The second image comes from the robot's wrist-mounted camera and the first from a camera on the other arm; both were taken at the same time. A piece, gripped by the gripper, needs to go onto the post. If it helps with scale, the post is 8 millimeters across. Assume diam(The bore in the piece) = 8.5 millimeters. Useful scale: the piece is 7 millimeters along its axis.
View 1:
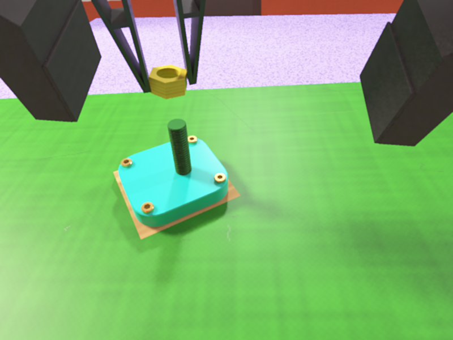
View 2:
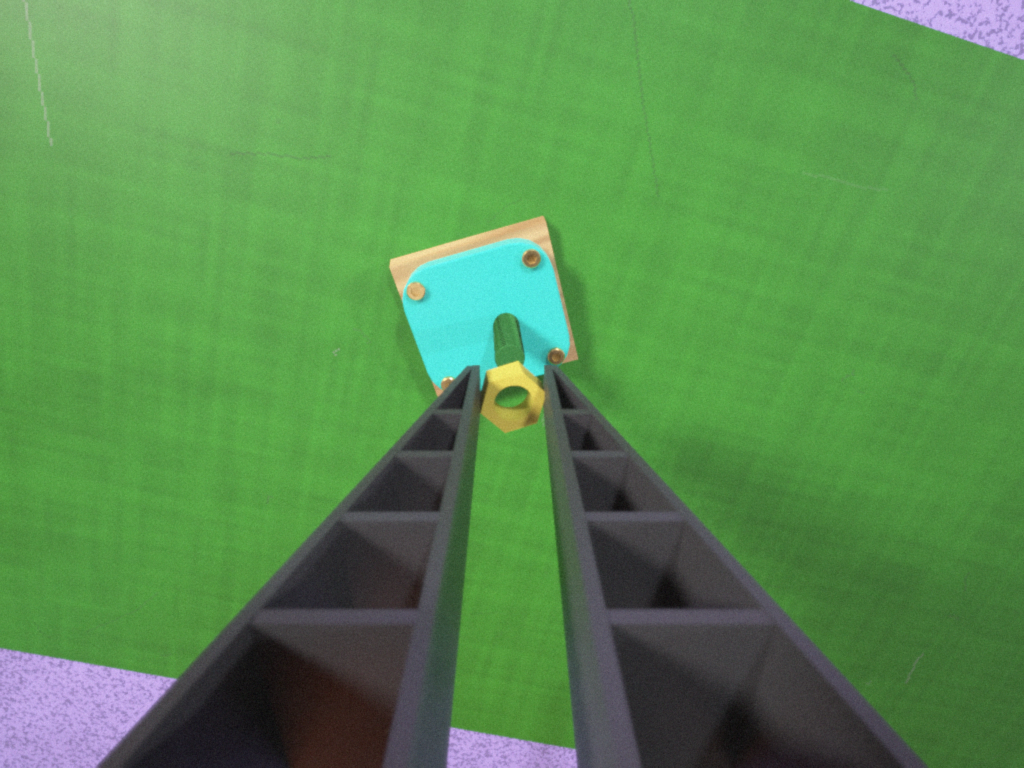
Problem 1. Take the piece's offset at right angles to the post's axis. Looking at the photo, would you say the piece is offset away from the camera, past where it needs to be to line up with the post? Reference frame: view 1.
No
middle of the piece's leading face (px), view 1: (169, 89)
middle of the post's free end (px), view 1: (176, 123)
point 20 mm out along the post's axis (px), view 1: (170, 80)
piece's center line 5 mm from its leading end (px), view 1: (168, 77)
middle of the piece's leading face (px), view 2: (509, 390)
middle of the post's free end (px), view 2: (510, 359)
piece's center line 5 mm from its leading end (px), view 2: (512, 399)
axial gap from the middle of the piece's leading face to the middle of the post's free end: 16.8 mm
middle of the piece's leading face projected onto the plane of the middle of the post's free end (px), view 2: (506, 361)
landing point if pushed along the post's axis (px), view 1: (174, 125)
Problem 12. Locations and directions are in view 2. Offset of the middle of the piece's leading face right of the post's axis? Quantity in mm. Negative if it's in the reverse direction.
-0.9
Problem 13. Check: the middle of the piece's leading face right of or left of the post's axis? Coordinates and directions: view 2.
left
